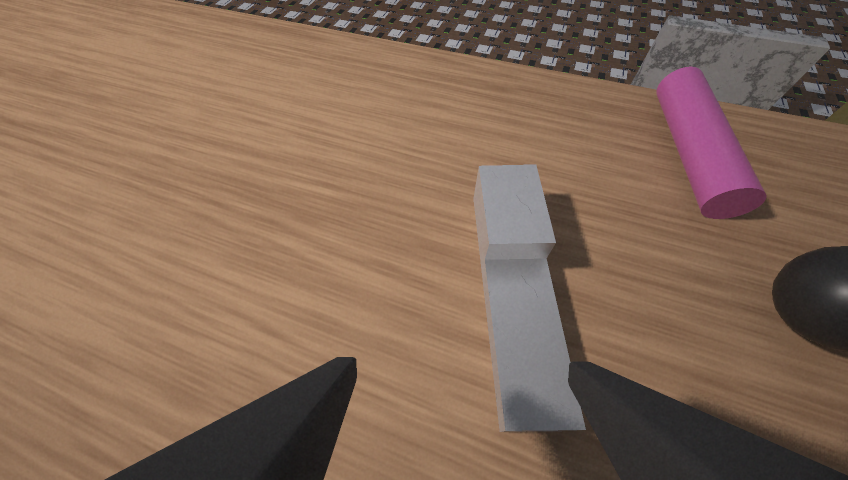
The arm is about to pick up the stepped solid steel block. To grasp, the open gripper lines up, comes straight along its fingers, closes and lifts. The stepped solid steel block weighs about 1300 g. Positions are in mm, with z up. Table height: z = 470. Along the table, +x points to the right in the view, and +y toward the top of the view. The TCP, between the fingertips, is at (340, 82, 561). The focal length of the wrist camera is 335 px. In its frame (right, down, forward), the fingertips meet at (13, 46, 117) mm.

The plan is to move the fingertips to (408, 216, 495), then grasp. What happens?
A finger hits the stepped solid steel block on the way in.

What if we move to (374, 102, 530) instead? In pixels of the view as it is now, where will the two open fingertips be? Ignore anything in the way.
(448, 336) and (611, 339)

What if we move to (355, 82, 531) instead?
(404, 382) and (579, 385)

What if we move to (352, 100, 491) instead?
(405, 359) and (538, 361)

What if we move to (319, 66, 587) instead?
(251, 414) and (535, 421)

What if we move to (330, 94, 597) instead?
(301, 301) and (567, 305)

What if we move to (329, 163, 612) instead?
(322, 97) and (534, 96)

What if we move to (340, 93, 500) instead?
(381, 369) and (523, 371)

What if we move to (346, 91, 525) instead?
(386, 362) and (549, 366)
